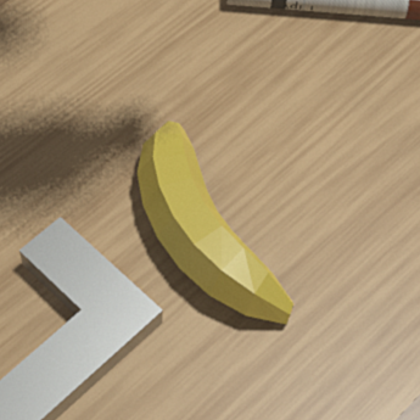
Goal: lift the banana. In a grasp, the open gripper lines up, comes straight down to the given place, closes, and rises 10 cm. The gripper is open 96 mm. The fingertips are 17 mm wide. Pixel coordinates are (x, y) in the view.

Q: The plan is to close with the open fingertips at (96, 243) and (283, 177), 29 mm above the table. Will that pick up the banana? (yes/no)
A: no
